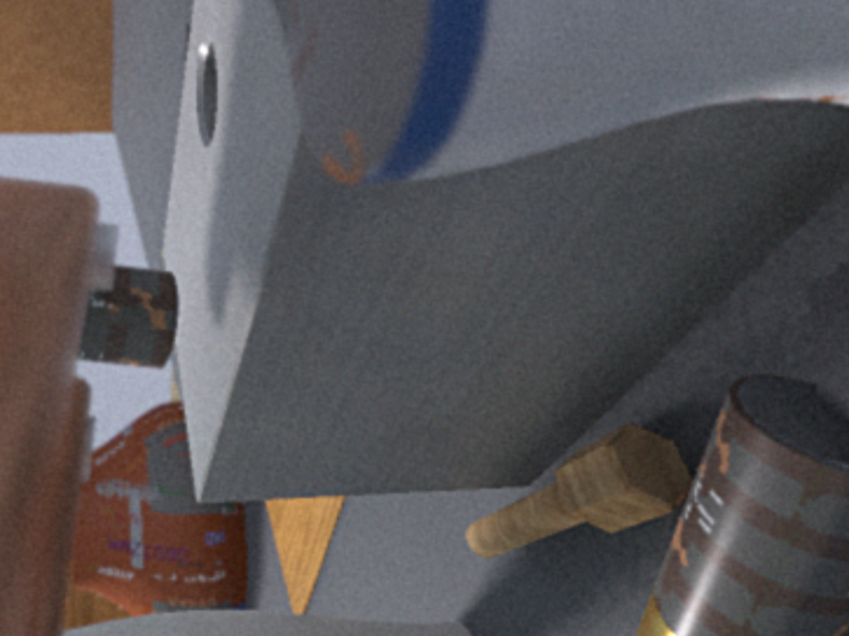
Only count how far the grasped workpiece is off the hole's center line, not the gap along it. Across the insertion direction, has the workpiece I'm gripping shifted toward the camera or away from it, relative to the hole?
It has shifted away from the camera.
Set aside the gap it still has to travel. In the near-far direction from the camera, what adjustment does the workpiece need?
Move it nearer the camera.
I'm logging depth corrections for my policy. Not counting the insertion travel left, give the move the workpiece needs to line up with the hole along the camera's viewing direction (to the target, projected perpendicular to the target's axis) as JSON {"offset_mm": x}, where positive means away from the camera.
{"offset_mm": -4.0}
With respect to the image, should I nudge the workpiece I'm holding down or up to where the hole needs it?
up
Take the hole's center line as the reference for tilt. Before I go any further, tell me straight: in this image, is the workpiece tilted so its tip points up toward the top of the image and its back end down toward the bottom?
No
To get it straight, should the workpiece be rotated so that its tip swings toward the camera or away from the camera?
Toward the camera
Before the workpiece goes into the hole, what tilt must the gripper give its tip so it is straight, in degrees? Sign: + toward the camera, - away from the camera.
+5°
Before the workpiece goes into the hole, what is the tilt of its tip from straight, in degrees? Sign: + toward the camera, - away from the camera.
-5°
